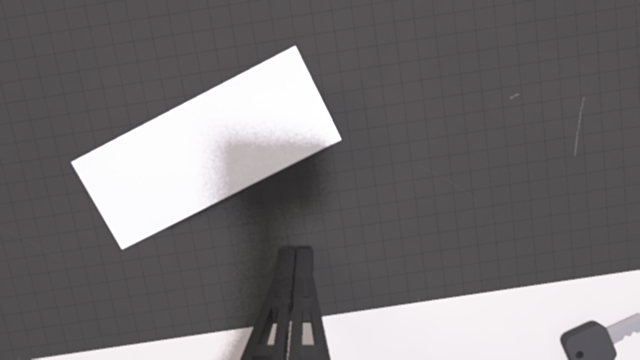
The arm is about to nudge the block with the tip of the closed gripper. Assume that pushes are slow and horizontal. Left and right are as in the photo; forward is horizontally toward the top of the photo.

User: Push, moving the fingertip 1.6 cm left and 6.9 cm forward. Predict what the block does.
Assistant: It slides, and turns counterclockwise by about 45° (seen from above).
